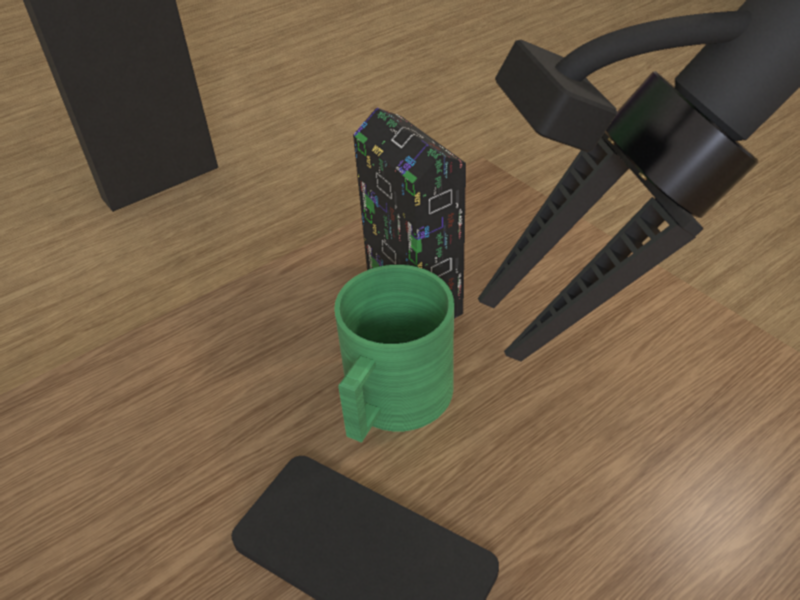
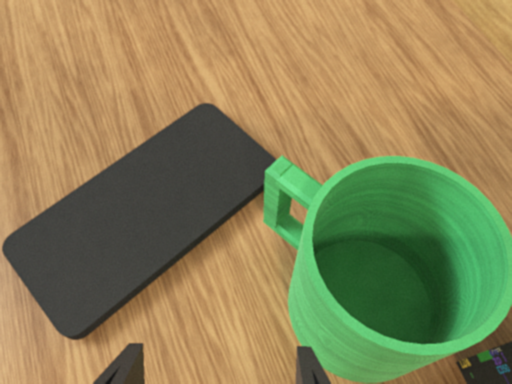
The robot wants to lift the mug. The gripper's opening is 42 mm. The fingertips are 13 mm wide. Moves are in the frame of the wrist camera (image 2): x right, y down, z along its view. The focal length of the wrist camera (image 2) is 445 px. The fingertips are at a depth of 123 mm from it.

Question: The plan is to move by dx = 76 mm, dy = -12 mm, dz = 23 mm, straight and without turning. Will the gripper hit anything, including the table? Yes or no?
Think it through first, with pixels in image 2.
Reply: Path of the gripper's tip: (219, 365) to (457, 300)
Height above the table: 117 mm to 102 mm
Nothing is in the way.
Answer: No
